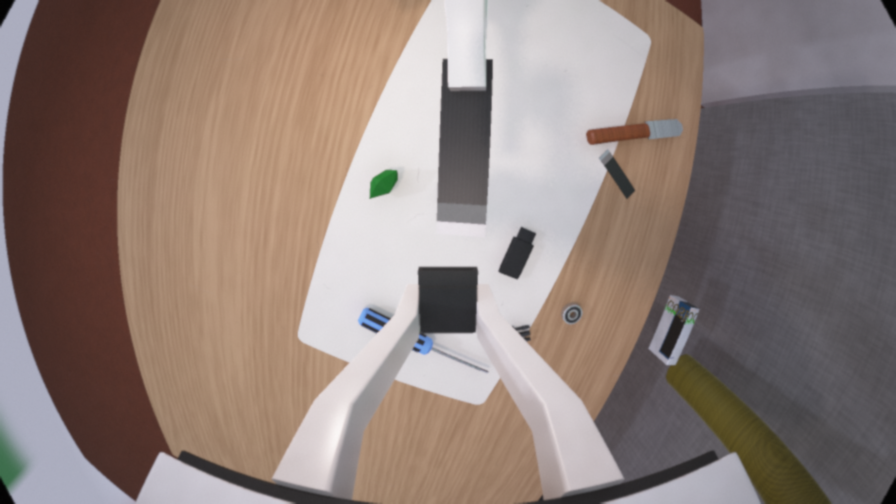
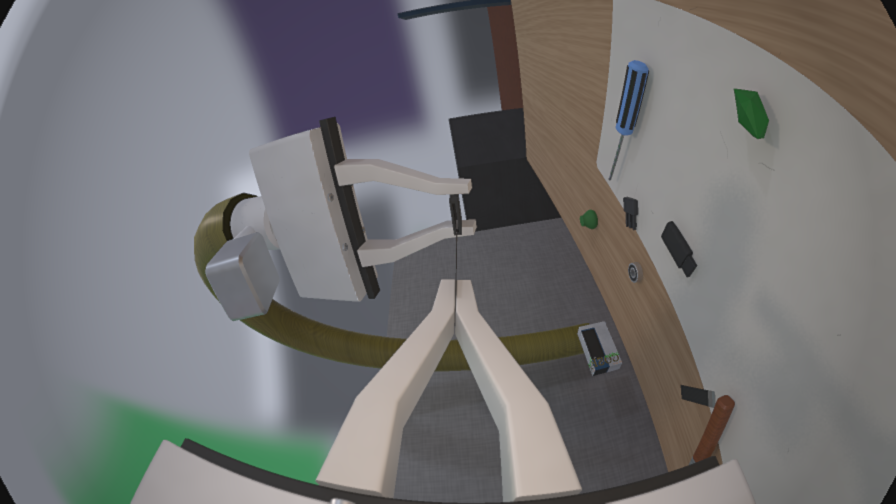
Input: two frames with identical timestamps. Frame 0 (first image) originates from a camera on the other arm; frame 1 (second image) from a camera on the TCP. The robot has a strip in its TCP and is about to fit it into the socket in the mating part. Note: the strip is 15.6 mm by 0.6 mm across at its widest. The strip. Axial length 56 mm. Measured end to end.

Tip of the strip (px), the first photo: (460, 235)
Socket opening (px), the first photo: (447, 268)
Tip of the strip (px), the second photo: (456, 234)
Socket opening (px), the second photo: (455, 218)
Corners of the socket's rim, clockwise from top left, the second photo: (452, 203), (454, 203), (458, 232), (456, 232)
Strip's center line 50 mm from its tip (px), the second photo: (455, 298)
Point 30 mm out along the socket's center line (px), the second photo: (454, 244)
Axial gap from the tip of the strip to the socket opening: 11.2 mm
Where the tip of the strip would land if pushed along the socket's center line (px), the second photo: (457, 225)
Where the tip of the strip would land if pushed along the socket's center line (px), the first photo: (460, 268)

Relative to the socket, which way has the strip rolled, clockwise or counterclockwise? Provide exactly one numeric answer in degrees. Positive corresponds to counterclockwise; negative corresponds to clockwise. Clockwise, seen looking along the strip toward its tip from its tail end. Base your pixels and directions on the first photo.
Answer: -9

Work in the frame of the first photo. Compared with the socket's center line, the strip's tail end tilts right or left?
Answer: Right

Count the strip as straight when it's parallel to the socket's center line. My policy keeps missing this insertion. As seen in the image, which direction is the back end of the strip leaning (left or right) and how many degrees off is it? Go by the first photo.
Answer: Right, 2 degrees

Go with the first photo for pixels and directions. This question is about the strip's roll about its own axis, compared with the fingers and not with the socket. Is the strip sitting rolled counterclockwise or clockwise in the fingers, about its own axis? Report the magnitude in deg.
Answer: 0°
